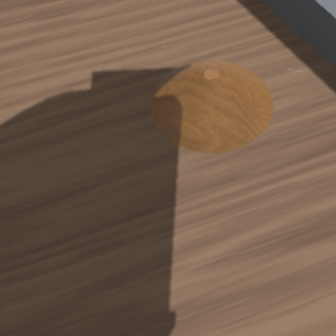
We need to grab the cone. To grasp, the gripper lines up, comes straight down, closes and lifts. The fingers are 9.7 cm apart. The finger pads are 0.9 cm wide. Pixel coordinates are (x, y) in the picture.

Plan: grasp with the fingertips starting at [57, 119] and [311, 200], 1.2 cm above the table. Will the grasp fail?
Yes
